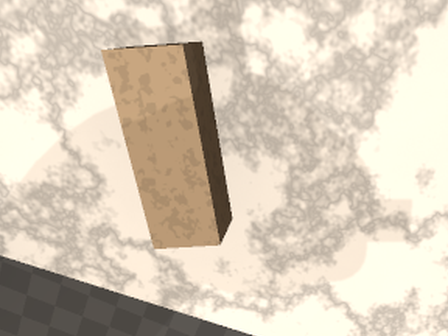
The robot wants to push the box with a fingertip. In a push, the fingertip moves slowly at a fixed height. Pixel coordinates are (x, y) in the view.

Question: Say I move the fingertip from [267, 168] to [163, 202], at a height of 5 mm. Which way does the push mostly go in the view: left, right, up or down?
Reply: left

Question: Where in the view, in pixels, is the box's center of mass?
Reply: [177, 148]

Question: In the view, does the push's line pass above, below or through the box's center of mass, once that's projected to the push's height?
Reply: Below it

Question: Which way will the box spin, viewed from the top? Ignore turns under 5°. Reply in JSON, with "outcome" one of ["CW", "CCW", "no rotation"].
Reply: {"outcome": "CW"}
